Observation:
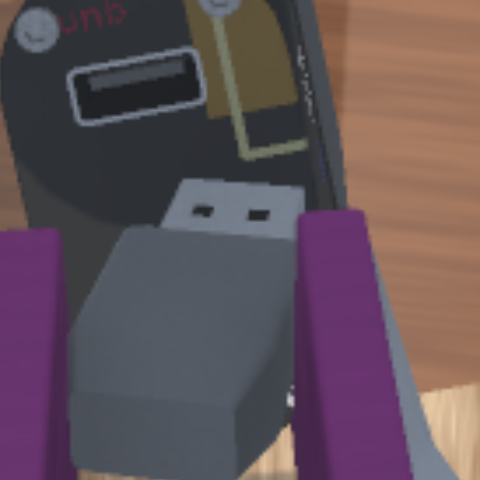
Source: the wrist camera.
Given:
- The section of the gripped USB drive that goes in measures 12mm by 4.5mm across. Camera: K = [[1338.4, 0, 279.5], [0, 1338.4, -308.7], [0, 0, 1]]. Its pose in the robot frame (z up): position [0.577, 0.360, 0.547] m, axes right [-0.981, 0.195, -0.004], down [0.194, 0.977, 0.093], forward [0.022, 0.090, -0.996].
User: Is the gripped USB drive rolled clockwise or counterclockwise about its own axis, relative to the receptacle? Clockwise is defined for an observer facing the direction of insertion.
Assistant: Clockwise
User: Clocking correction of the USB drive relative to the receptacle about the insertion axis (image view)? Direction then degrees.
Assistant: CCW 11 deg
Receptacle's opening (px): (137, 86)
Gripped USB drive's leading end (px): (243, 202)
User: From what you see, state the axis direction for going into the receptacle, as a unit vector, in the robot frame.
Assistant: [0.00, 0.00, -1.00]
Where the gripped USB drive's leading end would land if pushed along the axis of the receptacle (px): (245, 174)
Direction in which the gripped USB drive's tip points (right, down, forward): [0.18, -0.16, 0.97]
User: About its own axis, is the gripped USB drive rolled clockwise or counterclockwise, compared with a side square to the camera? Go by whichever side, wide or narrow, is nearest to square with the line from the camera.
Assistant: Counterclockwise
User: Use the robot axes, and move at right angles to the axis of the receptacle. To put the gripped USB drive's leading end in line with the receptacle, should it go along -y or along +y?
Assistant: -y
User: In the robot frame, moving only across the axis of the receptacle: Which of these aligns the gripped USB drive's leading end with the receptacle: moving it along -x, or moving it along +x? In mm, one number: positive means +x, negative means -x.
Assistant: +8.9
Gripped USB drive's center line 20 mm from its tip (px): (193, 331)
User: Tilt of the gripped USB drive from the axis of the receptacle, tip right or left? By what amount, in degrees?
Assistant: 9° right
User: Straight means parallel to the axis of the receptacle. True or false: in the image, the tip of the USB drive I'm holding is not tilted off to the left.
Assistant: True
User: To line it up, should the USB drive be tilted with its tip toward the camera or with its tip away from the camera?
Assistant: Tilt it 6° with its tip away from the camera.
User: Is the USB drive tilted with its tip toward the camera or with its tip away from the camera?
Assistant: It's tilted 6° with its tip toward the camera.
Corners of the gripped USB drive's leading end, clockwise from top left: (183, 176), (304, 186), (305, 229), (184, 219)
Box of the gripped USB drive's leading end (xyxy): [183, 176, 305, 229]
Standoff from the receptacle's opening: 6.2 mm
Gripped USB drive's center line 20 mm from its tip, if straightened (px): (236, 318)
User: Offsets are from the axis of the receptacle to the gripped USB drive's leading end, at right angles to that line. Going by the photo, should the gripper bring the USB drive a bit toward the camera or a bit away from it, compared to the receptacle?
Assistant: A bit toward the camera, 7.2 mm.
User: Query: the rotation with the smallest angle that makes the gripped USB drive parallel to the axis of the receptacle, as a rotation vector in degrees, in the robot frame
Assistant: [2, -11, 0]
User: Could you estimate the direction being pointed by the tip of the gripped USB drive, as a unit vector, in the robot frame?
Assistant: [-0.19, -0.04, -0.98]
